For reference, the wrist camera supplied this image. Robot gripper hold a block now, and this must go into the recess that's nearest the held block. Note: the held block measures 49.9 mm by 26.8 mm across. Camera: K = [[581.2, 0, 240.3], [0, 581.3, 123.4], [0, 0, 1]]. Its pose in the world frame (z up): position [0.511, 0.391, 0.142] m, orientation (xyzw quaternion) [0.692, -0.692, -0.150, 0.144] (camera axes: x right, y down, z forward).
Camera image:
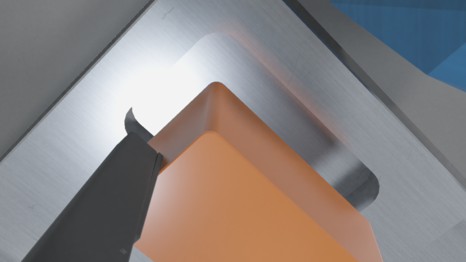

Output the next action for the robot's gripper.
Move the block 3.3 mm toward the camera. Then push it straight in.
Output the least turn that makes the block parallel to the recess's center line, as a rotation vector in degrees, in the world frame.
[0, 0, 0]
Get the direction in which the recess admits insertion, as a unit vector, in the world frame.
[0.00, 0.00, -1.00]
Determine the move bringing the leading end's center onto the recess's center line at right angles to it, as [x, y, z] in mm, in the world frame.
[3.3, -0.1, 0.0]
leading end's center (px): (254, 193)
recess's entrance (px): (254, 157)
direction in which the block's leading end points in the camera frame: [0.01, -0.41, 0.91]
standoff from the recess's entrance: 10.6 mm
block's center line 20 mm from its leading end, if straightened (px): (256, 248)
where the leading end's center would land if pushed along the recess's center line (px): (254, 170)
